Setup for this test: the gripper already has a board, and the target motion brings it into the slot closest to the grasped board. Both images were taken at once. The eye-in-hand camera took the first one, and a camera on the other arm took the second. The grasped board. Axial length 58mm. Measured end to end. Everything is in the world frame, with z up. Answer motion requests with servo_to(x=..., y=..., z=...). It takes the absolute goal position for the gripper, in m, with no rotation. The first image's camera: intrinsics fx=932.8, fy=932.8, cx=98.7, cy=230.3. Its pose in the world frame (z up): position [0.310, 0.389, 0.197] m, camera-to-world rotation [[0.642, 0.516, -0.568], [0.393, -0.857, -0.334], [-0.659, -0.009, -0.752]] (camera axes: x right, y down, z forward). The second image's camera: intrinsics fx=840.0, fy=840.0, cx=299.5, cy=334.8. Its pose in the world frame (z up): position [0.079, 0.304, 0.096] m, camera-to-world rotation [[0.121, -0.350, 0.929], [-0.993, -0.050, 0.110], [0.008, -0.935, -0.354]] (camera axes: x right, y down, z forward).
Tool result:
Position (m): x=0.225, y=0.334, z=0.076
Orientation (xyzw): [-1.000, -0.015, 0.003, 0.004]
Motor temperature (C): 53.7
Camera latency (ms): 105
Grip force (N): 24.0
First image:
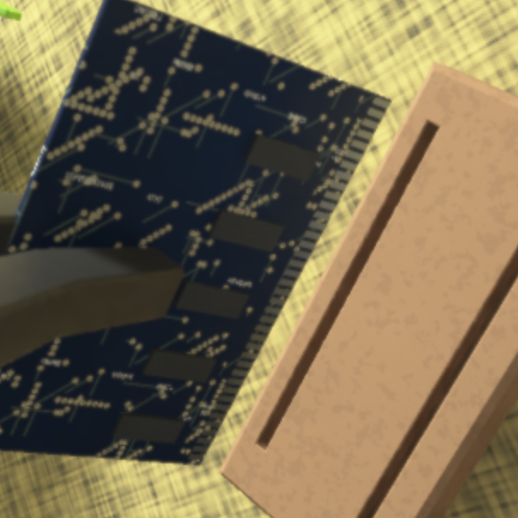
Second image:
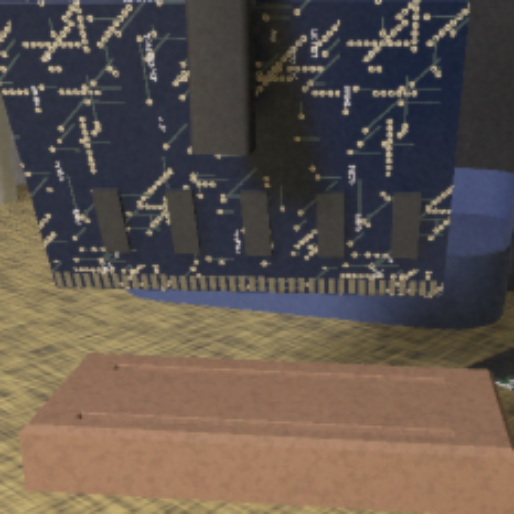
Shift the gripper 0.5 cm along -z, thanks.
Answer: servo_to(x=0.225, y=0.334, z=0.071)
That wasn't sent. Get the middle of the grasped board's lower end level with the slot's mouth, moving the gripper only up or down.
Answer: servo_to(x=0.225, y=0.334, z=0.047)
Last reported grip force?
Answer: 24.0 N
